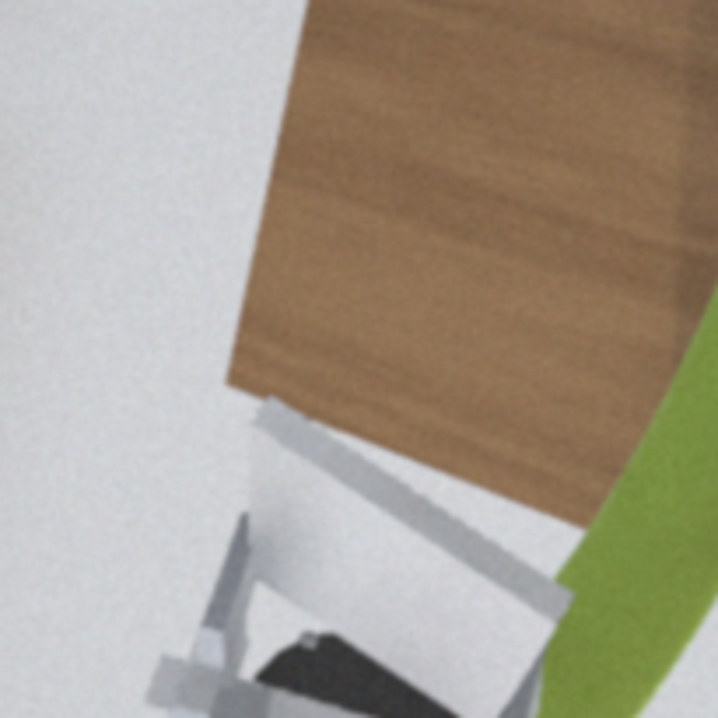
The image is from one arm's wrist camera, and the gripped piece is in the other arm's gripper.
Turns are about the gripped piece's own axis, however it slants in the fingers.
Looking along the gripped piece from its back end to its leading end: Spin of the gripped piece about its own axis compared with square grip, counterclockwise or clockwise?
counterclockwise
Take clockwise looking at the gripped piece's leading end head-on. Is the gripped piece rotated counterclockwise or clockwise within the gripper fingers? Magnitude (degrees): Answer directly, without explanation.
17.1° clockwise
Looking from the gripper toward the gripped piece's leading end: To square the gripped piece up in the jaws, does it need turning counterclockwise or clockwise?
clockwise
